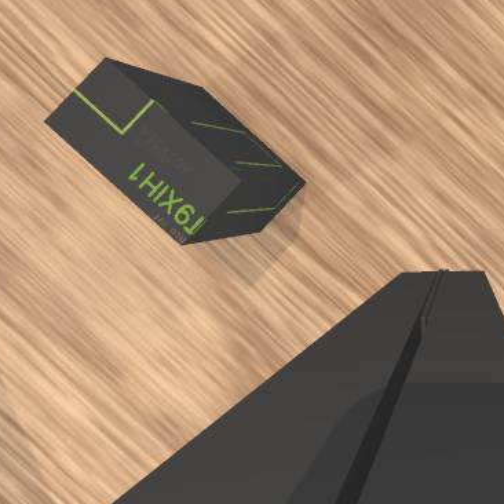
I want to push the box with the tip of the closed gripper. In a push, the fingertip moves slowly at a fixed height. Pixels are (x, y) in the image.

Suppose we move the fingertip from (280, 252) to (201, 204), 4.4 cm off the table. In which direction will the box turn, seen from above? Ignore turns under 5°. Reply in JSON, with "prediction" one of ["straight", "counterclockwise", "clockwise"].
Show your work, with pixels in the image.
In the image, it goes mostly left.
The center of mass is at (192, 156). Projected to the push's height, it's at (183, 155).
The push's line passes below the center of mass.
Pushing left, below the center of mass, turns it clockwise.
Answer: {"prediction": "clockwise"}
